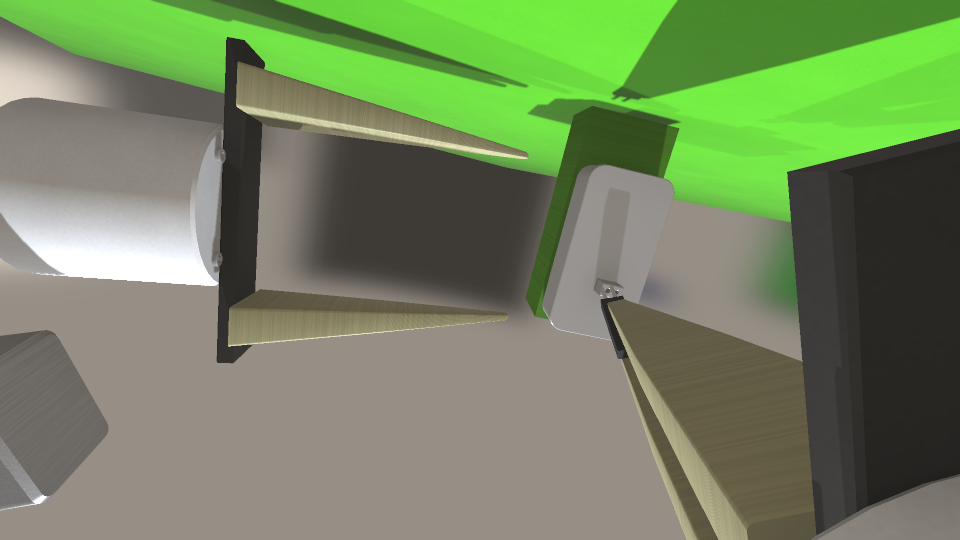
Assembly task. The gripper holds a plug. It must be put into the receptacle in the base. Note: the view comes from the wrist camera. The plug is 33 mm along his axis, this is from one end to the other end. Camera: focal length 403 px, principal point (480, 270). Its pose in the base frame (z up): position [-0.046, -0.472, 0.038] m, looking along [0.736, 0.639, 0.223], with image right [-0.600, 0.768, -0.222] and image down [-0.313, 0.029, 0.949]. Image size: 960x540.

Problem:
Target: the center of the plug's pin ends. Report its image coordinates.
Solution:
(606, 287)
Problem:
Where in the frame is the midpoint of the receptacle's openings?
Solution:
(612, 291)
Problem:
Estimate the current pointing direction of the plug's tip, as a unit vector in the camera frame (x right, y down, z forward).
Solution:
[0.02, -0.59, 0.81]
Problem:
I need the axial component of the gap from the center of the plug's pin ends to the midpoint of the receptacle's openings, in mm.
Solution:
7.6
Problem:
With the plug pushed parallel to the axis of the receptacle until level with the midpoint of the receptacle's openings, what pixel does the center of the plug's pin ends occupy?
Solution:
(599, 282)
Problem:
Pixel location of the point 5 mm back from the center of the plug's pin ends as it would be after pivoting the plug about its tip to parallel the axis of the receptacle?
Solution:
(611, 291)
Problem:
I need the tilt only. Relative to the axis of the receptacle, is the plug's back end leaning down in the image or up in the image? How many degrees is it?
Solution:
22 deg down
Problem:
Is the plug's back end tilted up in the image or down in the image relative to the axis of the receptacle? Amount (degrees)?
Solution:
22 deg down
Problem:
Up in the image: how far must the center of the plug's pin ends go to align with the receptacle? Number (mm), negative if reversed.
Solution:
-4.1
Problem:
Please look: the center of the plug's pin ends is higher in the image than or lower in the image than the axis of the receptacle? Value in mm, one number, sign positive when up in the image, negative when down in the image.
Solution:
4.1
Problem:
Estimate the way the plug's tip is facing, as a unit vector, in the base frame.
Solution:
[0.77, 0.52, -0.39]
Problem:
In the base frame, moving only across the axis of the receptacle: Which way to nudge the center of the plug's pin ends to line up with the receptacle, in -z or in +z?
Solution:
+z
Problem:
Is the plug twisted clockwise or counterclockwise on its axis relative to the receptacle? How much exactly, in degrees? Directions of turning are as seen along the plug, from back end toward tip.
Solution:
27 deg counterclockwise
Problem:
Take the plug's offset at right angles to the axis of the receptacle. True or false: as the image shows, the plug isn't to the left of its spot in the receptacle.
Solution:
False
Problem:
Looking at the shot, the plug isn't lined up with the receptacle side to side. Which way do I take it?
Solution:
Right
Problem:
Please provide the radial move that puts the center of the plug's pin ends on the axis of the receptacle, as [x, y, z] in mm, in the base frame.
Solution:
[-3.5, 5.0, 2.8]
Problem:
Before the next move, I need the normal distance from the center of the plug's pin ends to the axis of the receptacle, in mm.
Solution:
6.7
